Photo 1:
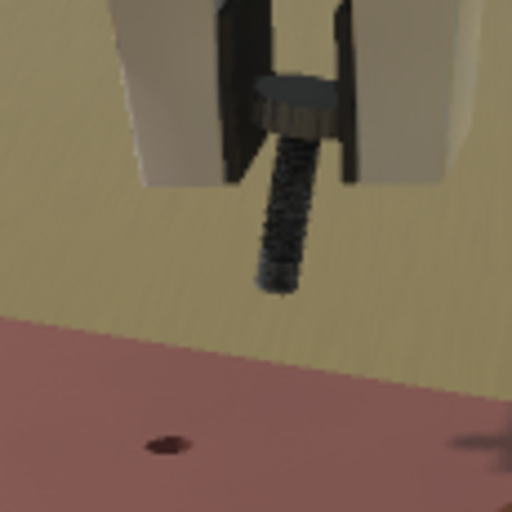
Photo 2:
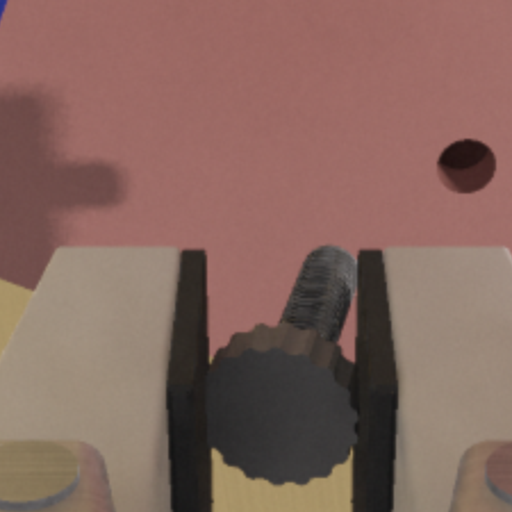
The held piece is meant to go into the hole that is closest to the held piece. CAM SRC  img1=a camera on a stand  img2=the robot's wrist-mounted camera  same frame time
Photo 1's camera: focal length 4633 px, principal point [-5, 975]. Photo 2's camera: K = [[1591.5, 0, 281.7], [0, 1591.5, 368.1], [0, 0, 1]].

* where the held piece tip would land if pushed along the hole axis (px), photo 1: [283, 443]
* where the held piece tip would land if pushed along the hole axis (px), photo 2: [326, 175]
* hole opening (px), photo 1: [169, 445]
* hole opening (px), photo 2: [466, 166]
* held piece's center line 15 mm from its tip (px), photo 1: [301, 126]
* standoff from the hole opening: 14.8 mm
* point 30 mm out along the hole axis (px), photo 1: [149, 125]
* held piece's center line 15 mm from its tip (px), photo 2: [287, 388]
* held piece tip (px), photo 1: [275, 287]
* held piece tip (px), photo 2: [331, 269]
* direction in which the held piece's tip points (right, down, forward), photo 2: [0.20, -0.52, 0.83]
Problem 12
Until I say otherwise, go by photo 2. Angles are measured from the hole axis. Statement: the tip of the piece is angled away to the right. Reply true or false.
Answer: true
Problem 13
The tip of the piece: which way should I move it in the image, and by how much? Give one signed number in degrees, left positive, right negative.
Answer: 11.4°
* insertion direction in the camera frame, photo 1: [0.08, 0.89, 0.45]
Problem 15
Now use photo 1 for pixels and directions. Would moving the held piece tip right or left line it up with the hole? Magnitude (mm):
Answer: left, 10.4 mm
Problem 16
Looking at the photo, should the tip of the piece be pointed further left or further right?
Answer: It should be pointed further right.
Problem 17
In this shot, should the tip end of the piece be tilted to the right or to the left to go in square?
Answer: It should be tilted to the right.
